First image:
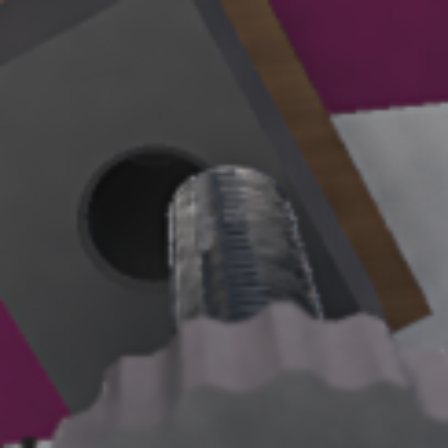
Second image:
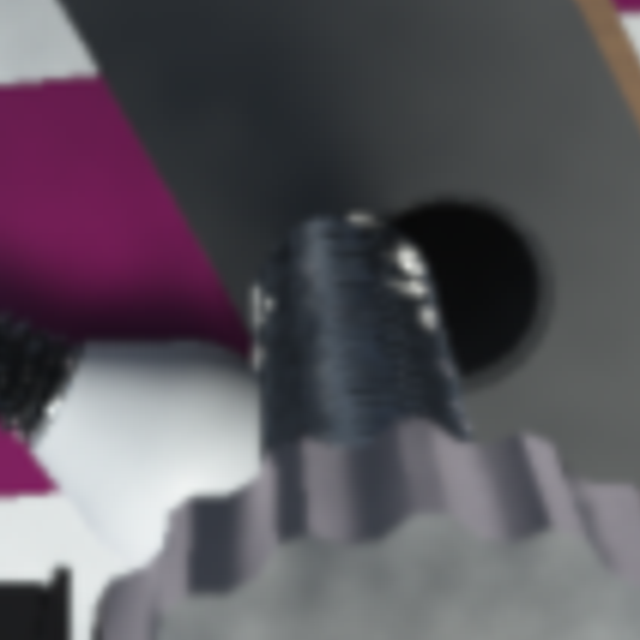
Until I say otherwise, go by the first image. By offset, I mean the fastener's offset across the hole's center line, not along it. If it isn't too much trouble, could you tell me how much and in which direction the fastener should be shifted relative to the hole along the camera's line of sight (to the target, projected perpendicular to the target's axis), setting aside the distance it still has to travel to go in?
1.1 mm toward the camera
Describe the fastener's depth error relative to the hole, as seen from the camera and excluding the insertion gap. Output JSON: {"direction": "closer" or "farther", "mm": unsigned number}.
{"direction": "farther", "mm": 1.1}
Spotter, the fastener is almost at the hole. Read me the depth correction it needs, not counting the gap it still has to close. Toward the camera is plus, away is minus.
+1.1 mm
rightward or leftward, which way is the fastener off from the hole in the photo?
rightward
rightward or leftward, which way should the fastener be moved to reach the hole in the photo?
leftward
